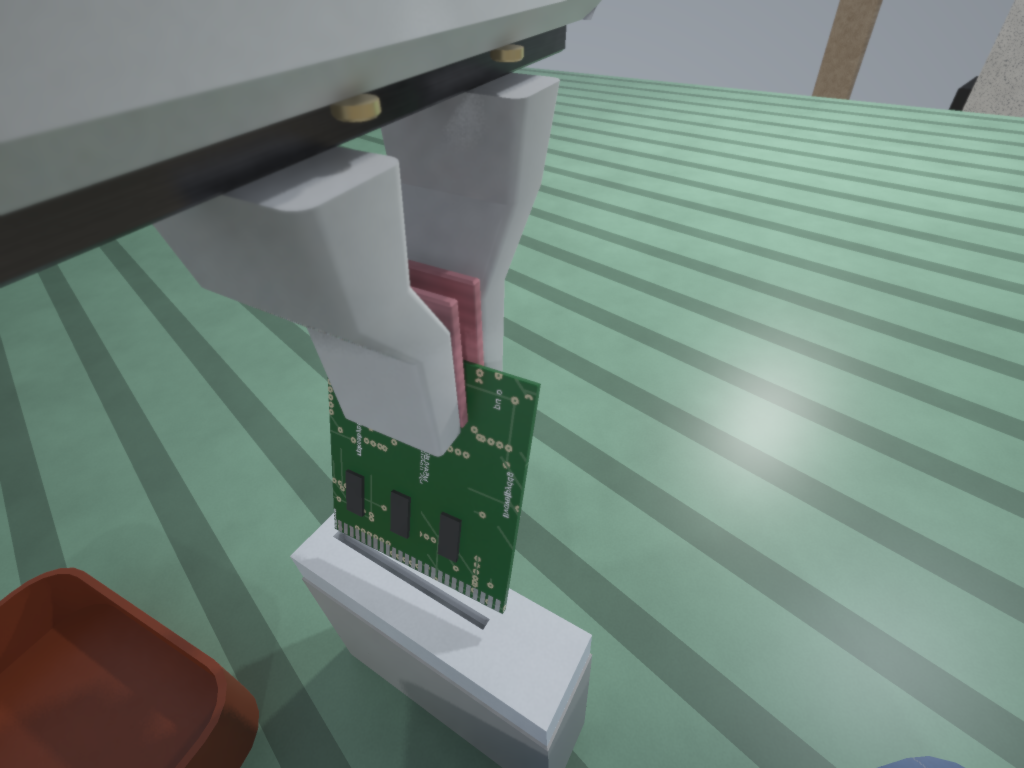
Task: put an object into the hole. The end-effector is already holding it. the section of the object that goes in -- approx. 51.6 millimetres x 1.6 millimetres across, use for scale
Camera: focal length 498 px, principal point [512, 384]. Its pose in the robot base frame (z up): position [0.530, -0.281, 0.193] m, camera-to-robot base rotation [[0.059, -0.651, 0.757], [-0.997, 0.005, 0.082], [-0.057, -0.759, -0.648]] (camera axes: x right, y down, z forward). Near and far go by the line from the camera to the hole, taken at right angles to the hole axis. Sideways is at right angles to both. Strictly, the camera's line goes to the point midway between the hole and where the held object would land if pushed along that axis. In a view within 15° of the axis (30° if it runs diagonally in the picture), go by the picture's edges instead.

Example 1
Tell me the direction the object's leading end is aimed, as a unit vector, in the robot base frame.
[-0.27, 0.15, -0.95]
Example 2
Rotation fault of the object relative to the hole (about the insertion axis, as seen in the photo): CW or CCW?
CCW
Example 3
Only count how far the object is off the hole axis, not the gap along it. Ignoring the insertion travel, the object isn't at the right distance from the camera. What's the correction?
Move it farther from the camera.
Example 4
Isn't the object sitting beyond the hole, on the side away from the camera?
No
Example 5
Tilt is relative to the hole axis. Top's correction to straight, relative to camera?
9° toward the camera.
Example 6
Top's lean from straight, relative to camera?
9° away from the camera.
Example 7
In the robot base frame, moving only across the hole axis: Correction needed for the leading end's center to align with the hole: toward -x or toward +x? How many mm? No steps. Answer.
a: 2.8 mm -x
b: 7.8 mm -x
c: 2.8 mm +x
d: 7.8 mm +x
c
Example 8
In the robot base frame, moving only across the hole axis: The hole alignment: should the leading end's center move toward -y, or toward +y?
+y
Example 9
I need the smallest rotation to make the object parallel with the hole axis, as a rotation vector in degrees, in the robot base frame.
[-9, -16, 0]
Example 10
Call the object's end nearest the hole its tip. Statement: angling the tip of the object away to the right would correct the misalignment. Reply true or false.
true
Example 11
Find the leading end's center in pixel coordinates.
[414, 566]
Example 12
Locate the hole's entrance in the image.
[405, 574]
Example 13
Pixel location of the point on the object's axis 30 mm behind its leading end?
[418, 469]
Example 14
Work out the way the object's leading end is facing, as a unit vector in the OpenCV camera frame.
[-0.12, 0.90, 0.42]
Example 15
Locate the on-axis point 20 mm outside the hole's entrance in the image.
[389, 532]
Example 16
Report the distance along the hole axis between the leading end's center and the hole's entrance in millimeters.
9.2 mm
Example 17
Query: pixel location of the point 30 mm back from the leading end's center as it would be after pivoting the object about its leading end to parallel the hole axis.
[388, 494]
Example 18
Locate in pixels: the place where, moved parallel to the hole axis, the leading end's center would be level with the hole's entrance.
[420, 584]
